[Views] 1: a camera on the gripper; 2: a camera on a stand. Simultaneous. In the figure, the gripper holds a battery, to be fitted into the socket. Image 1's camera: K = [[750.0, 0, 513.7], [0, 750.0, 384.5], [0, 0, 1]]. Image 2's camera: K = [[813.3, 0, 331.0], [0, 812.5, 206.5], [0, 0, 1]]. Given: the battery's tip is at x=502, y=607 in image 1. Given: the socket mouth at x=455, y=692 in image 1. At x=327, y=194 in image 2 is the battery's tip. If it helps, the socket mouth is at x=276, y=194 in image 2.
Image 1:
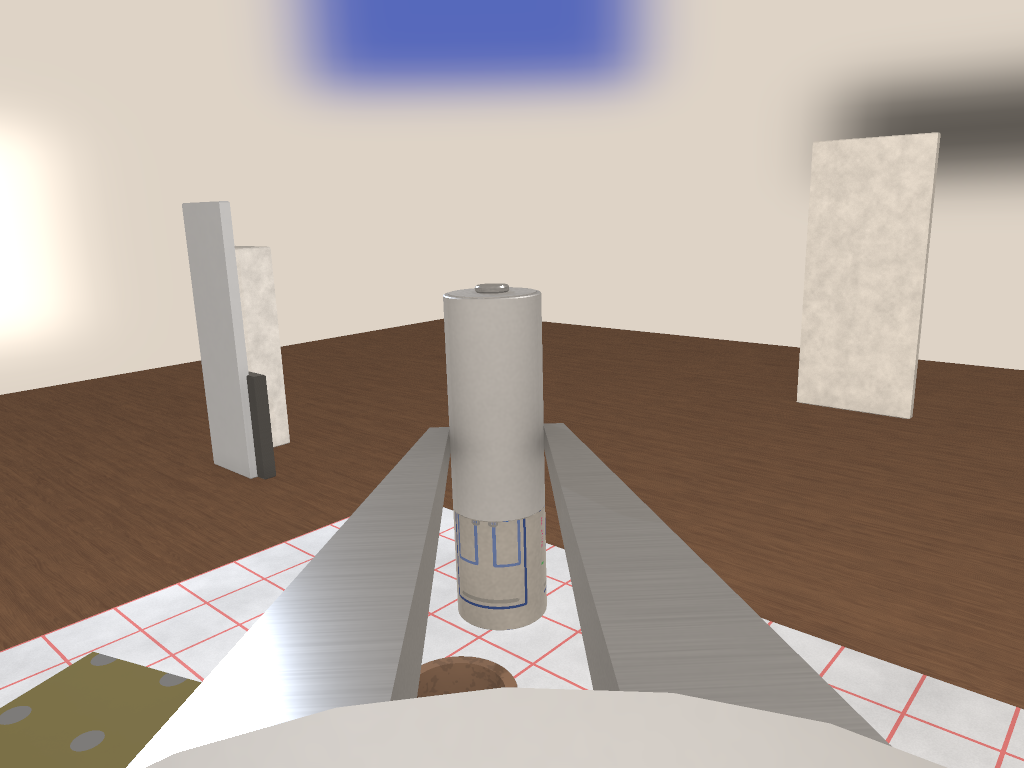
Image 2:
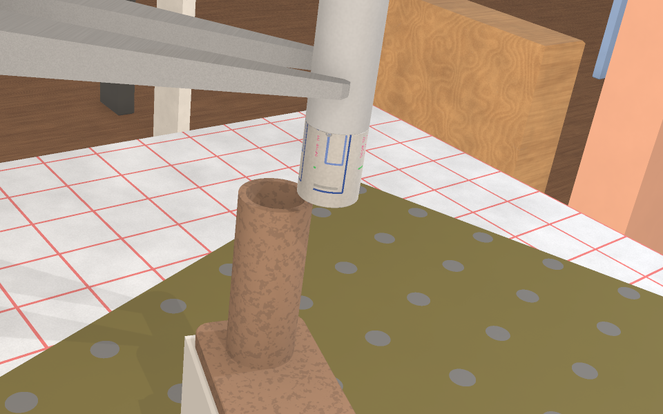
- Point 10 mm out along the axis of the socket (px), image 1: x=453, y=644
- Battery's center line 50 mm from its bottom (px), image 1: x=494, y=370
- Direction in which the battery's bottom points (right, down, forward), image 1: [0.03, 0.97, 0.23]
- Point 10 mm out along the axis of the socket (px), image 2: x=279, y=165
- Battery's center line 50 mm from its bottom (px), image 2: x=350, y=28
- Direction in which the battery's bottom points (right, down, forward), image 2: [-0.12, 0.88, 0.46]
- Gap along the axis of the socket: 7.7 mm
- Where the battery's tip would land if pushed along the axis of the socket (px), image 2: x=324, y=217
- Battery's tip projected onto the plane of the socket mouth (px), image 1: x=503, y=640
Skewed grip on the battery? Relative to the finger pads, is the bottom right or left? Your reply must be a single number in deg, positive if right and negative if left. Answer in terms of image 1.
0.0
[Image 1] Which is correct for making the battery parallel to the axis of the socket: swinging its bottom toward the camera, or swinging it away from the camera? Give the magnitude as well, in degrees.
0.0°
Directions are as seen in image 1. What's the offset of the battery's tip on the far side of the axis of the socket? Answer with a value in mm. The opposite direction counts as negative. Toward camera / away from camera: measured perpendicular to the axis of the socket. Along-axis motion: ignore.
16.2
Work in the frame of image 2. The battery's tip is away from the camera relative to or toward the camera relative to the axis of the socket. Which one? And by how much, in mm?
Toward, 11.0 mm
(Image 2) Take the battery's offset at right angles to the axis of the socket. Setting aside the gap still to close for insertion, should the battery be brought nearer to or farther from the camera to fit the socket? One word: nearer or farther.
farther
